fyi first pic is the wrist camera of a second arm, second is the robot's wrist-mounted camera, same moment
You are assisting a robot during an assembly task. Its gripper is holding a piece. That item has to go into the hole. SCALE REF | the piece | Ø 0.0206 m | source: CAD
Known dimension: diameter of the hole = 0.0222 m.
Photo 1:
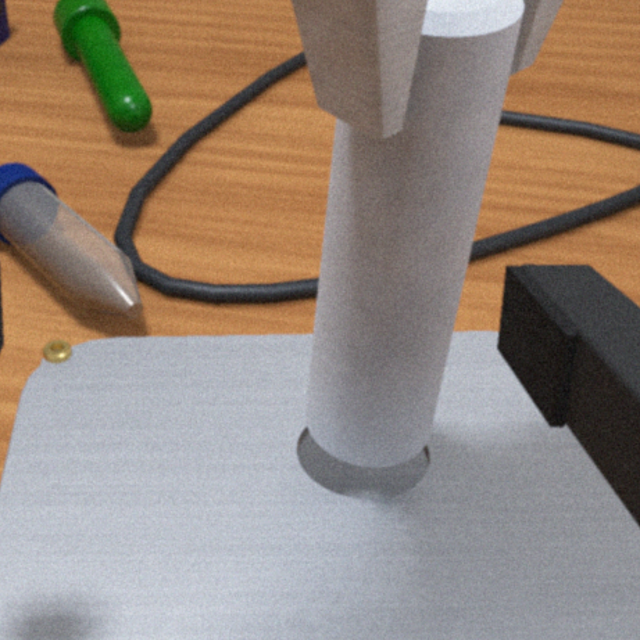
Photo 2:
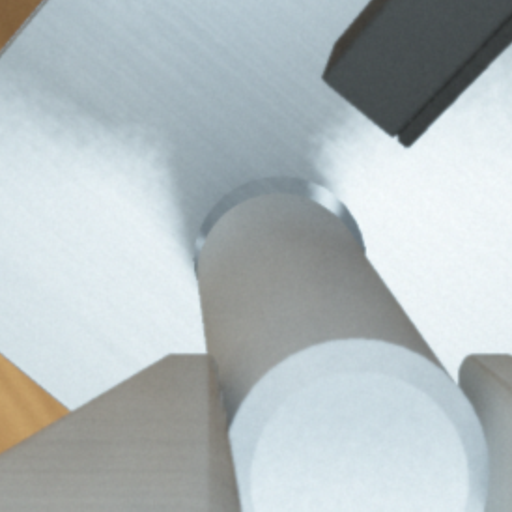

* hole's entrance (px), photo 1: [362, 451]
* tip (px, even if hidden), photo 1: [366, 426]
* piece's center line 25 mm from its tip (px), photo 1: [384, 315]
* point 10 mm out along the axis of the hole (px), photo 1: [366, 405]
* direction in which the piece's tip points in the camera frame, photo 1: [-0.01, 0.78, 0.63]
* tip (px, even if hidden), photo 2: [278, 272]
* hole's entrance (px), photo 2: [280, 260]
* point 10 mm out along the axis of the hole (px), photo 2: [283, 285]
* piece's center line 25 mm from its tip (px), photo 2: [296, 318]
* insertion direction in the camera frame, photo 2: [0.04, -0.11, 0.99]
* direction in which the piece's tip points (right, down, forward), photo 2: [0.00, 0.00, 1.00]
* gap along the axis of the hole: 5 mm
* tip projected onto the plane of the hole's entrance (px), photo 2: [277, 260]
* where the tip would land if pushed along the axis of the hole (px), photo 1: [364, 450]

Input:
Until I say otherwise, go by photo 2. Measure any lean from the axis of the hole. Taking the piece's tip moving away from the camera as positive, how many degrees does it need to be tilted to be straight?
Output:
-6°

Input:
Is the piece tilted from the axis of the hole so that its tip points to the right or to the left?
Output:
left

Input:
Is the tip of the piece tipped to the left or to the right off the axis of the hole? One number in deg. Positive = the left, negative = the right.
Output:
+3

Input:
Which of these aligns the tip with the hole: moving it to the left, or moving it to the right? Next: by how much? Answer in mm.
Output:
0 mm

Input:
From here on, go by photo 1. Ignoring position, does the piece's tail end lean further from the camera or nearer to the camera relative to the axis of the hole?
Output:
nearer
